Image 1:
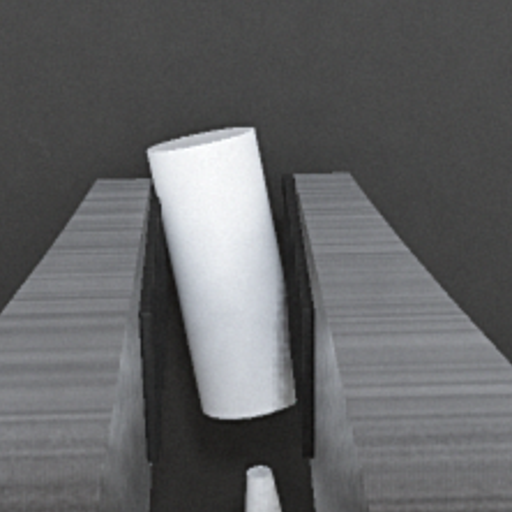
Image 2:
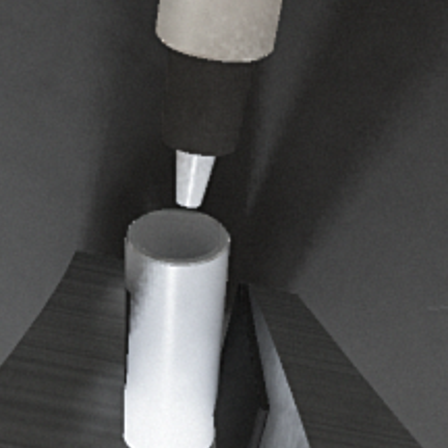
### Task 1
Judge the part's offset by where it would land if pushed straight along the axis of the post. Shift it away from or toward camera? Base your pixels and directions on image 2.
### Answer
Toward
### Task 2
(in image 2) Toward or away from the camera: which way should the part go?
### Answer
Toward the camera
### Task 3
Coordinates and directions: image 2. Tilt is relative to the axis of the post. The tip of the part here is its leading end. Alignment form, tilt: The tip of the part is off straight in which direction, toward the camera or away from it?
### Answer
The tip is off straight by 8° toward the camera.
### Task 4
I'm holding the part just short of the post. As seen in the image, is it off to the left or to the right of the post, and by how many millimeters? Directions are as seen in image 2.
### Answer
To the left, 0.6 mm
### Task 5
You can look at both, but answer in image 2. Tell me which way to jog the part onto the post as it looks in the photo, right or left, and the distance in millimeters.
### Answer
Right, 0.6 millimeters
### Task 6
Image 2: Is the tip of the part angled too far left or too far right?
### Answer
Too far left
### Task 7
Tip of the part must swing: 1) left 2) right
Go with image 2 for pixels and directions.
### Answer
2
